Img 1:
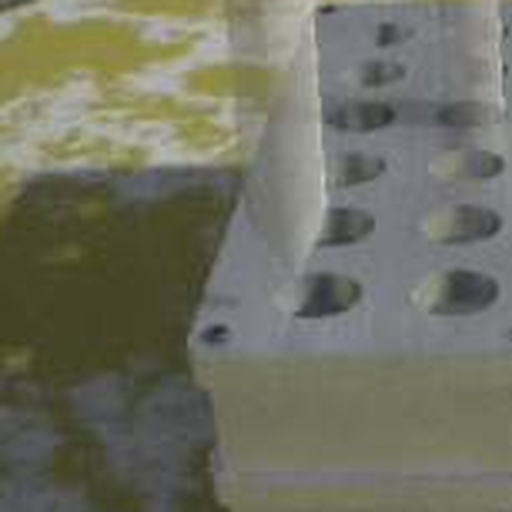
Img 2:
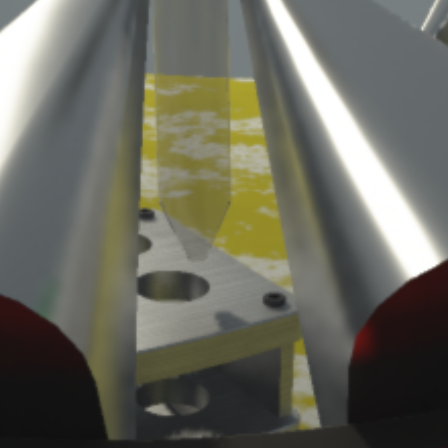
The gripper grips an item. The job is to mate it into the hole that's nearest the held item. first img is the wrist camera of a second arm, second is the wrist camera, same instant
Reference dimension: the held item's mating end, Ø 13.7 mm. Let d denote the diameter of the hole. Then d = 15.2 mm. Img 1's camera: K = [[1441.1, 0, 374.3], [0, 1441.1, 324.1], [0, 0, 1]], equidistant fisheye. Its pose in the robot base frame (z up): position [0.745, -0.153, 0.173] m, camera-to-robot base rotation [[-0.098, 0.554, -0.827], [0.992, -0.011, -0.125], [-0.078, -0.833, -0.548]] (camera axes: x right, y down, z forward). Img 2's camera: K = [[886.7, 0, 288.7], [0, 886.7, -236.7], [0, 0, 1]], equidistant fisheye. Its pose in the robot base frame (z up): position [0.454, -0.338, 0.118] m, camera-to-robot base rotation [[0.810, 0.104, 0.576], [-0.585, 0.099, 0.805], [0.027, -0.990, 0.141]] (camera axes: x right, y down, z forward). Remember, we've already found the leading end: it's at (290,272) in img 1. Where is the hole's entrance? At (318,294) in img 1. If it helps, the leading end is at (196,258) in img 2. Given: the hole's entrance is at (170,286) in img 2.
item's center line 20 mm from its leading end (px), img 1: (282,168)
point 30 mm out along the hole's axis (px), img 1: (301,142)
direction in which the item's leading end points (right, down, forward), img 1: [0.05, 0.85, 0.53]
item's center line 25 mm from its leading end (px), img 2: (193,137)
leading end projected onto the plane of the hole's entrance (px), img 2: (196,289)
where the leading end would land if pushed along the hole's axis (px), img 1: (295,305)

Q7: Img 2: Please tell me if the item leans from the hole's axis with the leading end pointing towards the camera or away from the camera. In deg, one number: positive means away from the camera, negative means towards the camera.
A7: -1

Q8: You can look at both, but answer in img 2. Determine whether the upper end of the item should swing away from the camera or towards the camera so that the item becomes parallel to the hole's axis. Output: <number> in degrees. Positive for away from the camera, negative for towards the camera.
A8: -1

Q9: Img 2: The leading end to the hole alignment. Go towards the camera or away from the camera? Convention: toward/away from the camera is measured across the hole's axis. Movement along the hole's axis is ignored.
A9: away

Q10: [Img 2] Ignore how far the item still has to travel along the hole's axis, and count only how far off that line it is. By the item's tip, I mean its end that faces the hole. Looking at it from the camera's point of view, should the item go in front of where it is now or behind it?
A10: behind

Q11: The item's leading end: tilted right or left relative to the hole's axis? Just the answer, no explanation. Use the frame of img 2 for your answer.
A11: right

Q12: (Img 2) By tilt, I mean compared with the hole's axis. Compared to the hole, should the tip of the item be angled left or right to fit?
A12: Left.

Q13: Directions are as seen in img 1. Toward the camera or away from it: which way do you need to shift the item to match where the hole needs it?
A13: Away

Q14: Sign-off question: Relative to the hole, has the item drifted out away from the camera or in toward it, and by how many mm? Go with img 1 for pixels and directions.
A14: In toward the camera, 3 mm
